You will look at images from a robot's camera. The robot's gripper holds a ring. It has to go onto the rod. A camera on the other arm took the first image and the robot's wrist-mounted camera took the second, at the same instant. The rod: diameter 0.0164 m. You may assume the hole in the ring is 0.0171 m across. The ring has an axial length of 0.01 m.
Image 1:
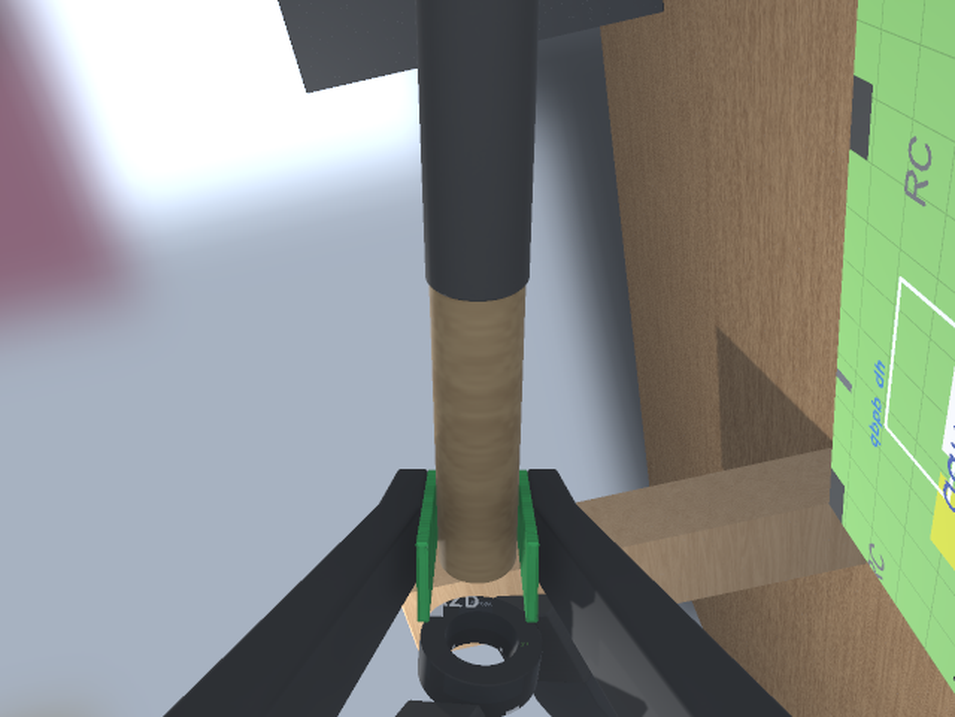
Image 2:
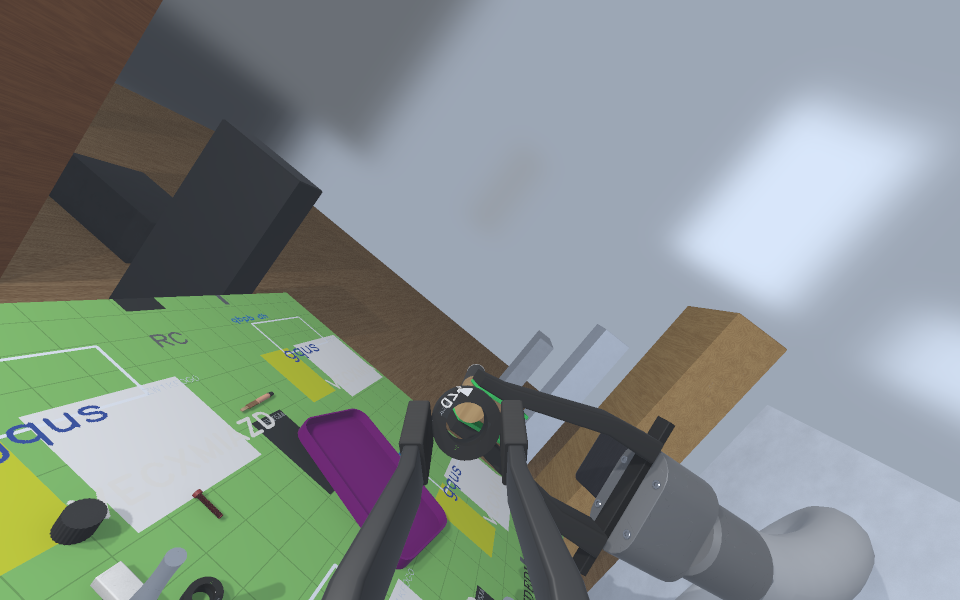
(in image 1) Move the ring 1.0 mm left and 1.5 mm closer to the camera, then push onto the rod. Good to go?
Not yet. Tilt the ring's back end 5° right and 8° farther from the camera, pivoting on its leading end. Then make that move, and slide it straight on.
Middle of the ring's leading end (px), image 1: [481, 637]
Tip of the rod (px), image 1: [477, 553]
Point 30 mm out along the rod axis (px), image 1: [477, 647]
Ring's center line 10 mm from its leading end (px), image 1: [477, 669]
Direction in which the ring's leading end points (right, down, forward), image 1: [0.09, -0.90, -0.42]
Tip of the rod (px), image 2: [470, 406]
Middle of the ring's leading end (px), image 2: [464, 418]
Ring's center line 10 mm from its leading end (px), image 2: [467, 424]
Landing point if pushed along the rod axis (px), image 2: [467, 406]
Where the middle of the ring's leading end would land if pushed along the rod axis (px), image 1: [482, 548]
